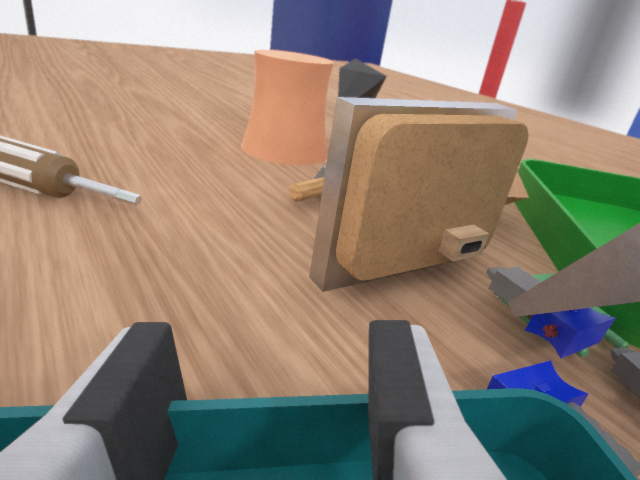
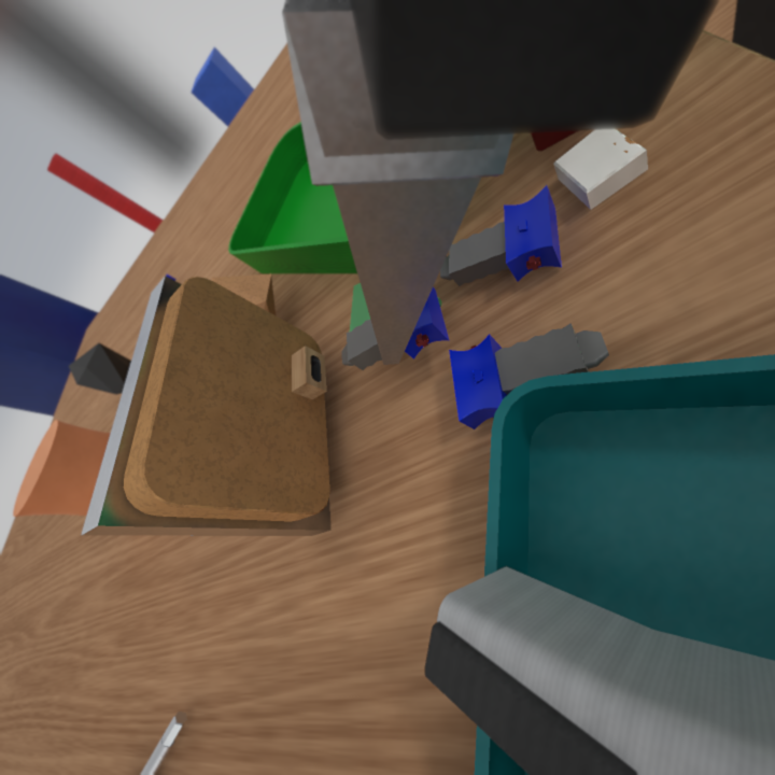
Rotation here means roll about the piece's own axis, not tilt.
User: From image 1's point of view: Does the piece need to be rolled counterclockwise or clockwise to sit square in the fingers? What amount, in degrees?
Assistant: 0 degrees
